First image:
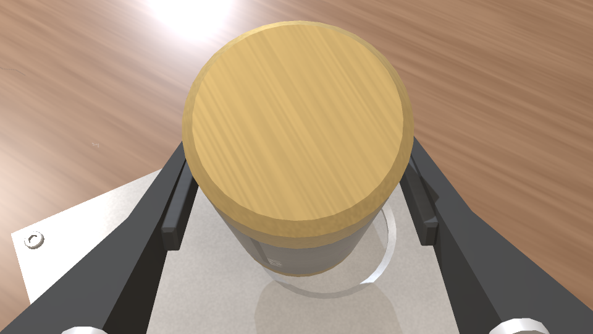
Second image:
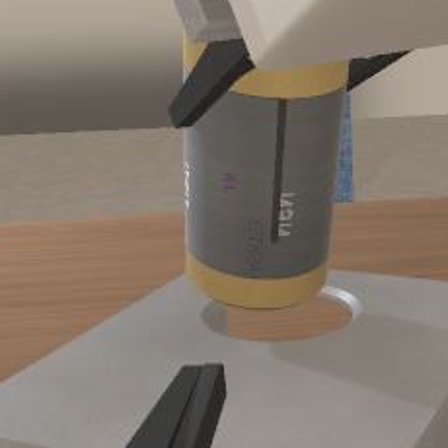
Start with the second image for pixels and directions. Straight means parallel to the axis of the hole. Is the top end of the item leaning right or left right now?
Right
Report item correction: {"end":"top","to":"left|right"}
{"end":"top","to":"left"}
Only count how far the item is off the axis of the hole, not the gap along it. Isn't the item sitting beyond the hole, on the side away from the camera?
No
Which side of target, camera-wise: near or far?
Near.
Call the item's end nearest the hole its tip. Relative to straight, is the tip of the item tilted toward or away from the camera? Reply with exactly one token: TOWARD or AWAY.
AWAY
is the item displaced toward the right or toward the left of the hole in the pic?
toward the left
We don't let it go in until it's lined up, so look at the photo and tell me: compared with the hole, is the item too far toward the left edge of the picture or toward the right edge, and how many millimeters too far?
Toward the left edge, 6 mm
